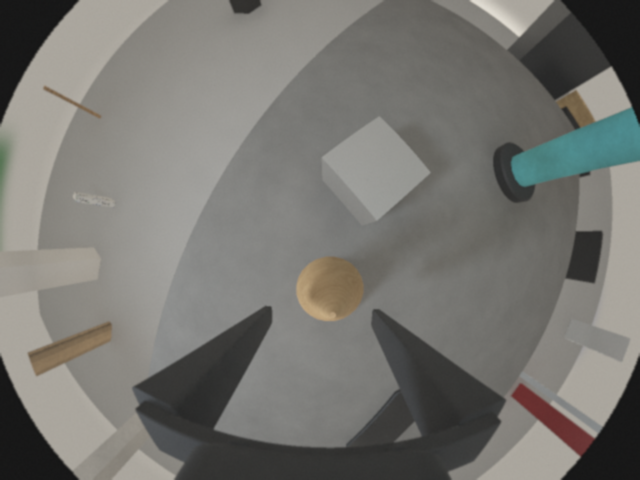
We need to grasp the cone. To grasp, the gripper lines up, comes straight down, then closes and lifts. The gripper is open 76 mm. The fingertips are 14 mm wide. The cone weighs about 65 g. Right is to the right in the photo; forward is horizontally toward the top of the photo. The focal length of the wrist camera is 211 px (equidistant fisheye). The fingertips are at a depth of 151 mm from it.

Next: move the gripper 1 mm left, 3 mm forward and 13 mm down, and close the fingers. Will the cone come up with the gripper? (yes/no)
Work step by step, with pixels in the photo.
Open fingertips: [274, 305] and [367, 308]
Their height above the table: 55 mm
Way in: clear.
The fingers overlap it by 20 mm from their tips.
Width at the pads: 21 mm
Once gripped, the pads press on it about 25° from head-on.
Weight: about 65 g
Center of mass: [330, 295], 1 mm horizontally from the middle of where it's gripped
The pads can hold that.
Answer: yes

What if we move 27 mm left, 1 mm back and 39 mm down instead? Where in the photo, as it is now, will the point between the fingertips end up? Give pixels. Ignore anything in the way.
[293, 302]

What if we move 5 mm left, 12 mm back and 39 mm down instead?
[317, 314]
